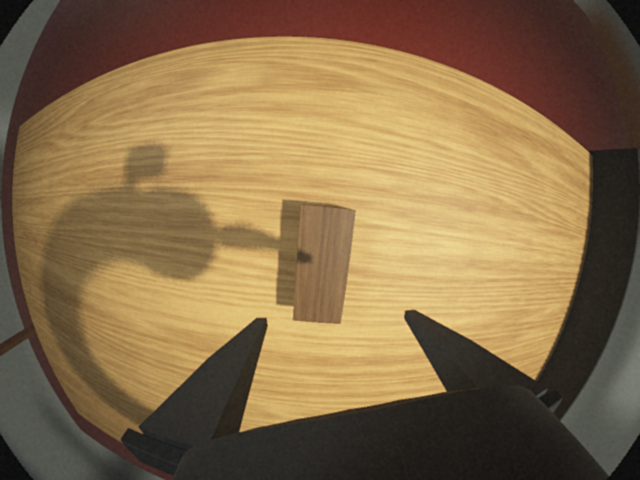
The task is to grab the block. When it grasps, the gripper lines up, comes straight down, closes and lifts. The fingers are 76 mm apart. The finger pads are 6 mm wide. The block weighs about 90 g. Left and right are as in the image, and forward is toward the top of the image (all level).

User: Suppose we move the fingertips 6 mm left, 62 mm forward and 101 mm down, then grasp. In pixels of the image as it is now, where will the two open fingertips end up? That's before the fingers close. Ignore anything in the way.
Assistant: (279, 201) and (362, 199)

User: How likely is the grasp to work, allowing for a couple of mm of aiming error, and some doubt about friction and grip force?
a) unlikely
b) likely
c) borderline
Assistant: a

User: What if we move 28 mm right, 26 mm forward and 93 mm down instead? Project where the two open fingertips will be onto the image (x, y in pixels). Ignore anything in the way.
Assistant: (316, 242) and (398, 239)

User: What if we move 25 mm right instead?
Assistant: (313, 322) and (441, 309)

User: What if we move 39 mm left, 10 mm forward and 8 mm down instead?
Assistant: (205, 295) and (334, 295)

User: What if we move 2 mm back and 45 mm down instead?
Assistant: (278, 293) and (382, 288)
